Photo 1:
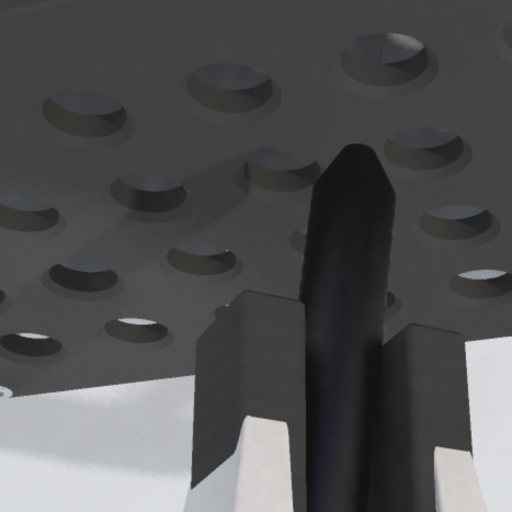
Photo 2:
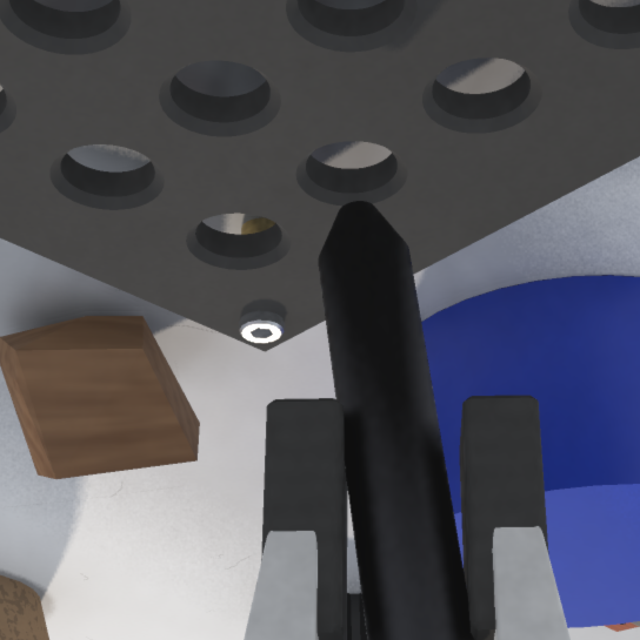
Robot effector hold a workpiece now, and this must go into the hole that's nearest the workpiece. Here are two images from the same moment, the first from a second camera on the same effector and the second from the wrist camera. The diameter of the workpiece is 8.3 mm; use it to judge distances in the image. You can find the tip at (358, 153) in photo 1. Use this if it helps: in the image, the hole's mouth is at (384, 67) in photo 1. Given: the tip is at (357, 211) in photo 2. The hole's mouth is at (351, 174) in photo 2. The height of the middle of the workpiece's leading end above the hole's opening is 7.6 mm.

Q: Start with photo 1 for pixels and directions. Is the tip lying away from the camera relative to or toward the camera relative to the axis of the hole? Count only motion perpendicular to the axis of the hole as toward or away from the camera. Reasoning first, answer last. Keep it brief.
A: Photo 1: tip at (358, 153), hole at (384, 67)
Photo 2: tip at (357, 211), hole at (351, 174)
Let g be the gap along the axis, d the offset away from photo 1's camera, and s the offset to the right in photo 1
s ≈ -2.7 mm
In photo 1 it looks 8.5 mm out along the axis: 0.8 g + 0.61 d + 0.01 s = 8.5
In photo 2 it looks 3.4 mm out along the axis: 0.81 g - 0.51 d + 0.28 s = 3.4
Solving: g = 7.6 mm, d = 4.0 mm
Answer: Away
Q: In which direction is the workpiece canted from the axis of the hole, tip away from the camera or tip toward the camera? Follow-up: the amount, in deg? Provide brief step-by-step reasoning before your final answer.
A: If it were straight, the workpiece would be seen about 56° from end-on
It's seen about 54° from end-on
Its back end leans 56 - 54 = 2° toward the camera, so its tip points away from the camera
Answer: Away, 2°
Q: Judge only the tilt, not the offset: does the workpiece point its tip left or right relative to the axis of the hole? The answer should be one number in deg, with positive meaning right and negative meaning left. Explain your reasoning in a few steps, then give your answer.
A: Tip at (358, 153)
30 mm back along its center line: (328, 429)
If it were straight, that would be at (359, 435)
The difference has a component of 31.0 px left
At about 11.28 px/mm, that's 31.0 / 11.28 = 2.7 mm
Its back end leans asin(2.7 / 30) = 5° that way, so its tip points right
Answer: 5
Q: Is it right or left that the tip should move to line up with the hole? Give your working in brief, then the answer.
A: Tip at (358, 153), hole at (384, 67)
Gap along the axis ≈ 7.6 mm
Pushed straight in, it lands at (358, 91)
Its miss has a component of 26.4 px left
Scale that way ≈ 9.87 px/mm
Offset = 26.4 / 9.87 = 2.7 mm
Answer: Right
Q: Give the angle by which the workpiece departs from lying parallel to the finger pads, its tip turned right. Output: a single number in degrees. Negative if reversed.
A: 7
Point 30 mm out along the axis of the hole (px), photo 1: (388, 338)
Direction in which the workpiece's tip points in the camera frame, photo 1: [0.10, -0.85, 0.52]
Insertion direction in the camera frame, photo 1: [0.01, -0.87, 0.49]
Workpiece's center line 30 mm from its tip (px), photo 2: (402, 515)
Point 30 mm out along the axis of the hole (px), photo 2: (359, 458)
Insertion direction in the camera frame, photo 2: [-0.04, -0.88, 0.48]
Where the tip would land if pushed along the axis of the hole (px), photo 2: (355, 144)
